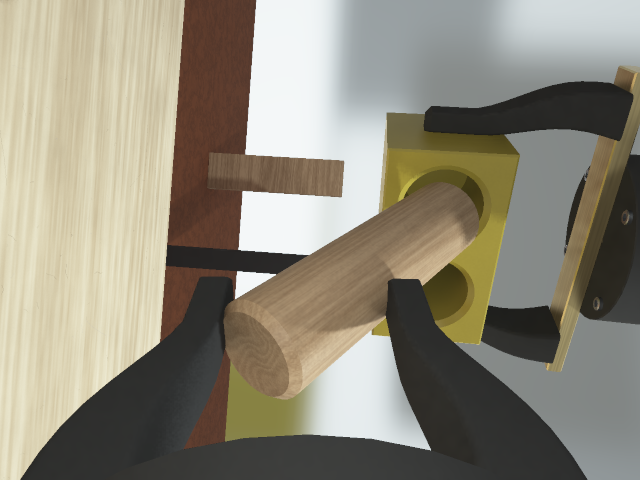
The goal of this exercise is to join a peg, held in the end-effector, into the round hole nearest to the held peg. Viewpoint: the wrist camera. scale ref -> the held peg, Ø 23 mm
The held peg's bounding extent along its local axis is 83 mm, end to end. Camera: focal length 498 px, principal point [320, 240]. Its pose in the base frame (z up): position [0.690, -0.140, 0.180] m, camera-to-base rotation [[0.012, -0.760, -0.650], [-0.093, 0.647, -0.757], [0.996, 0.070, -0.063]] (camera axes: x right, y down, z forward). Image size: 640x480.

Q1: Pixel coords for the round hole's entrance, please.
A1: [443, 209]

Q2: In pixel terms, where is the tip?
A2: [446, 215]

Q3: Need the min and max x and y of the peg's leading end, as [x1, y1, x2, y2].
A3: [419, 186, 475, 244]

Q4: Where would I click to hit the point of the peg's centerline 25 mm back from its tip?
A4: [404, 245]

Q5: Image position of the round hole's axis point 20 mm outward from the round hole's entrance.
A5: [450, 237]

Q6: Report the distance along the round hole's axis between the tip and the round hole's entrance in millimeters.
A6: 7.9 mm

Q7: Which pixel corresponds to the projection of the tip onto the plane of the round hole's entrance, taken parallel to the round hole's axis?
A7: [443, 205]

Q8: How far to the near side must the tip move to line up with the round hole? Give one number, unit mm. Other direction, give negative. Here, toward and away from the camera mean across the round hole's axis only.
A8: -1.4

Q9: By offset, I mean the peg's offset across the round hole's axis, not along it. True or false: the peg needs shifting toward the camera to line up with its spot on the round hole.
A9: False

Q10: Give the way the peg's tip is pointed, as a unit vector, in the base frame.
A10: [-0.15, -0.81, 0.57]

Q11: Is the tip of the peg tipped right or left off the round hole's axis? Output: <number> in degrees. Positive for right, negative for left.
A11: 31

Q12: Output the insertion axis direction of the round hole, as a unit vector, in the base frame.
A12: [-0.22, -0.97, 0.02]

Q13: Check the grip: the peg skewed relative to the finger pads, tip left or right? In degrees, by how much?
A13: right, 40°
